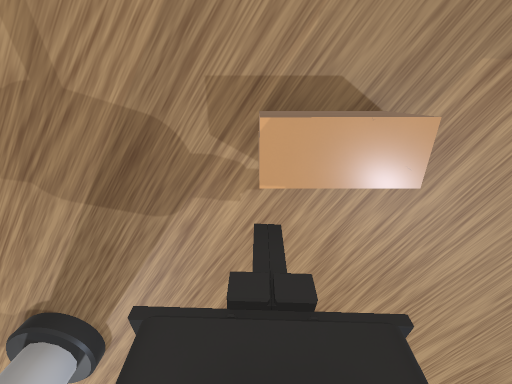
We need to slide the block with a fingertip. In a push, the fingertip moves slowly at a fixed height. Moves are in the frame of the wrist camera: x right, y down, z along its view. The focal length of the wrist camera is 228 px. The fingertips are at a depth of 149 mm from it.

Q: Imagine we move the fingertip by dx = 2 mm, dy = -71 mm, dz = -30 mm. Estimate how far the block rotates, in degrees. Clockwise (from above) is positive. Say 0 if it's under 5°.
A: 47

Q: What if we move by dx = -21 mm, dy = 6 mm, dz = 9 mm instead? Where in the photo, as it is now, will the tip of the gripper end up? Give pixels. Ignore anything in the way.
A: [235, 241]

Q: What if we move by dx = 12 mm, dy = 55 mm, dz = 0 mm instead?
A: [285, 319]

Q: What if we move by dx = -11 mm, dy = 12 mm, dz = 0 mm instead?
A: [250, 253]

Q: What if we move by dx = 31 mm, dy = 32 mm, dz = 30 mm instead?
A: [304, 268]
